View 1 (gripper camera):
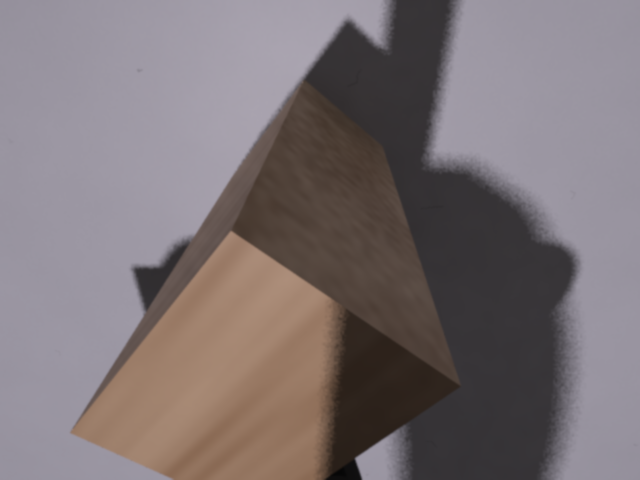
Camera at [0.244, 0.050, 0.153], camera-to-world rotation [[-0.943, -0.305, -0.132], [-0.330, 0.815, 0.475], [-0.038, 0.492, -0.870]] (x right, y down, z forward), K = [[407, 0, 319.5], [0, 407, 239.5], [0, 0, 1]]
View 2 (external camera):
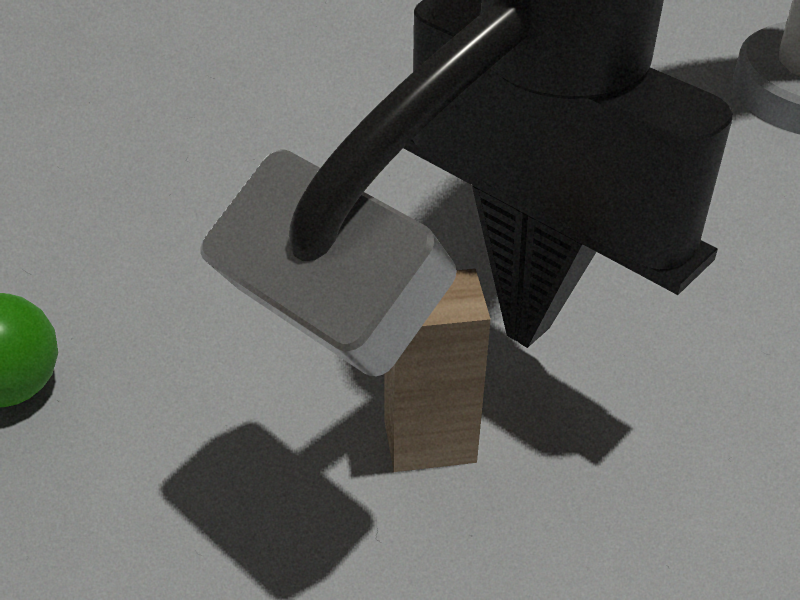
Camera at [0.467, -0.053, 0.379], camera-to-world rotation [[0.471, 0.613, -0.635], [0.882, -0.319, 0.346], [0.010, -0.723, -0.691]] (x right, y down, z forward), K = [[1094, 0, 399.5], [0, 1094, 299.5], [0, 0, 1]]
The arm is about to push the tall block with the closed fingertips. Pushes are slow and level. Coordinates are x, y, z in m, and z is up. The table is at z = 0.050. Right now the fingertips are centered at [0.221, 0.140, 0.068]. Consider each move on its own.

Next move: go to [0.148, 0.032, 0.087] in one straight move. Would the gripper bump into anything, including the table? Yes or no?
No

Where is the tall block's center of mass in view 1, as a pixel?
[290, 230]

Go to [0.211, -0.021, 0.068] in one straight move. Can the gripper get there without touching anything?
No.
